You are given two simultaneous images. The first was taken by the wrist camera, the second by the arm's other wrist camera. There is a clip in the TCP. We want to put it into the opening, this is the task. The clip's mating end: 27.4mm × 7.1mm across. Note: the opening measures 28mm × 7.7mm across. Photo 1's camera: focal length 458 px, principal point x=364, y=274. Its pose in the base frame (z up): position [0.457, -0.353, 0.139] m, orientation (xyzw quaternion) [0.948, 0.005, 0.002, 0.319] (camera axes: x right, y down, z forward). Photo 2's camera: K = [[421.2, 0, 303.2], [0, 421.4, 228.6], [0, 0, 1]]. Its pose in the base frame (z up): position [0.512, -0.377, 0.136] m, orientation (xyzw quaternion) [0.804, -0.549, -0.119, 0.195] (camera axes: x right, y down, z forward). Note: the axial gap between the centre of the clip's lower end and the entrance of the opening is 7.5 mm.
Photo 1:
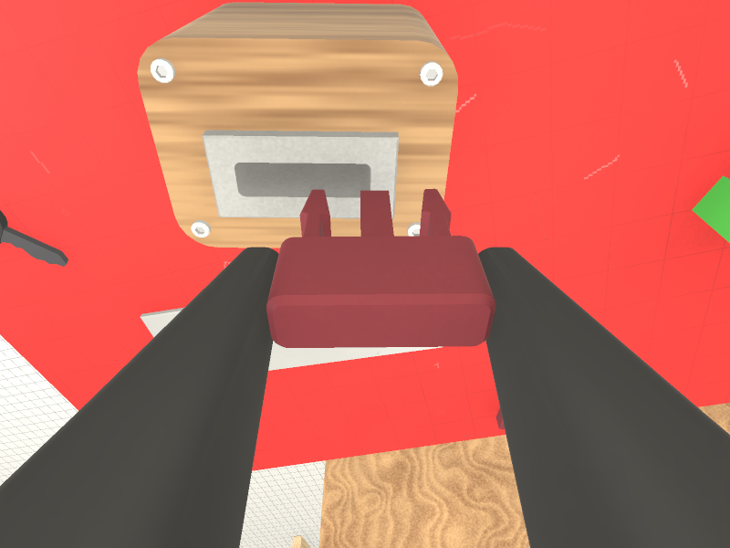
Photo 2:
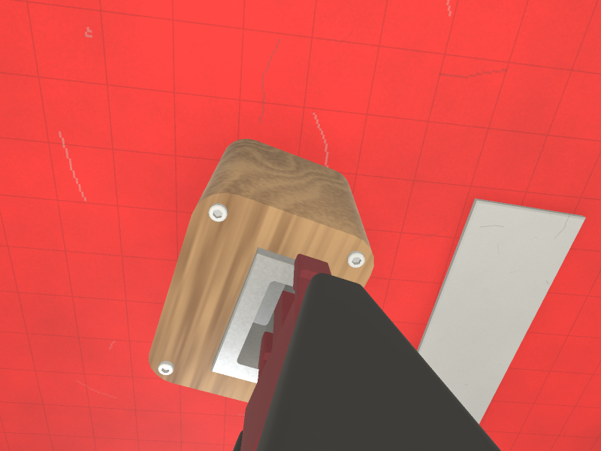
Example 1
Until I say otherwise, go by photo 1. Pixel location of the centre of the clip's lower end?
x=374, y=205

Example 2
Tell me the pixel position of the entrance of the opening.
x=303, y=180

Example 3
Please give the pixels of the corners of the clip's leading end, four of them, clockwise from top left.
x=310, y=189, x=438, y=188, x=434, y=220, x=313, y=221

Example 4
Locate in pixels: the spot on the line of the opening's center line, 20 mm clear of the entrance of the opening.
x=291, y=231

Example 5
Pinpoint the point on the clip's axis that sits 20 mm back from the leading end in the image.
x=377, y=264

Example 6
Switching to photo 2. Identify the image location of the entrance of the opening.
x=266, y=327

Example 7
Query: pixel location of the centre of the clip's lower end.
x=293, y=303

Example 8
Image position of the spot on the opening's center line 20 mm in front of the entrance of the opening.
x=261, y=390

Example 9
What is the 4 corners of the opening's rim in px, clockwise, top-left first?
x=271, y=279, x=301, y=289, x=263, y=370, x=235, y=363

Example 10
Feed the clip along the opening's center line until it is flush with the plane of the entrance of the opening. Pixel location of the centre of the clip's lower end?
x=293, y=284

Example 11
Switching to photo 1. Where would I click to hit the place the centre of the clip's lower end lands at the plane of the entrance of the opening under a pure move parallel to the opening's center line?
x=373, y=188

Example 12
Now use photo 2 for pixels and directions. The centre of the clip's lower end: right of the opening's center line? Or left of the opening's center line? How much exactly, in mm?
6.0 mm right

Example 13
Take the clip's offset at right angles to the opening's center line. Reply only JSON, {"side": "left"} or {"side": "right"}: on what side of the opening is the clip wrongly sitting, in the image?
{"side": "right"}

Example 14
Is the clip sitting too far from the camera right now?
No

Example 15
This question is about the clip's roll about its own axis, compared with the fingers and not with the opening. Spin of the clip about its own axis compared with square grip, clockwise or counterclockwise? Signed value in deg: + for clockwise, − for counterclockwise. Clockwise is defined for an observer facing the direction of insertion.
0

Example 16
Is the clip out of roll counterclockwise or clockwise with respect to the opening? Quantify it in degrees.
1° counterclockwise
